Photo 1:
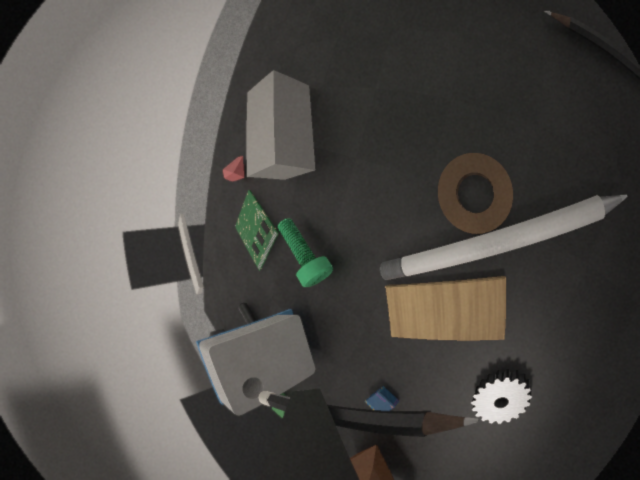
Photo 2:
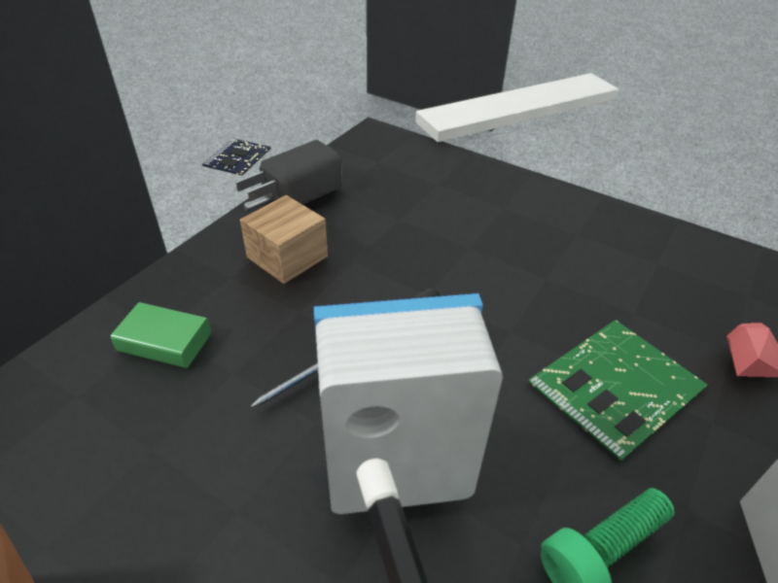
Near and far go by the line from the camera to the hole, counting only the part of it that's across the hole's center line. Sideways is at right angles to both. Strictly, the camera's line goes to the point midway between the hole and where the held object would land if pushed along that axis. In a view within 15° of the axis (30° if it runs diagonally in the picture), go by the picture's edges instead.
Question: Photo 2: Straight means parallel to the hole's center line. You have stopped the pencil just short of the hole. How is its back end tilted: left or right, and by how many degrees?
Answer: Right, 9°
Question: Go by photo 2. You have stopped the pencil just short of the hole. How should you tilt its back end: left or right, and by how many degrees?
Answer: Left, 9°
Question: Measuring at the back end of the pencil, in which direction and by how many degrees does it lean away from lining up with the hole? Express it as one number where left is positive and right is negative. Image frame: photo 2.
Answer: -9°
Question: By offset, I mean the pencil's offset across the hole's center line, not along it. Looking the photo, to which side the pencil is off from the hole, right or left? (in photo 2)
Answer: Left
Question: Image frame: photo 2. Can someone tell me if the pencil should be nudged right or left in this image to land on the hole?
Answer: It should be nudged right.
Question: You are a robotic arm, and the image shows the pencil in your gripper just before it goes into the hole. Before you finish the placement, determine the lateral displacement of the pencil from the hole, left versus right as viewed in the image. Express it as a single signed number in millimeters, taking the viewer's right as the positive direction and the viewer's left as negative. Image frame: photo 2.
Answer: -1.9 mm
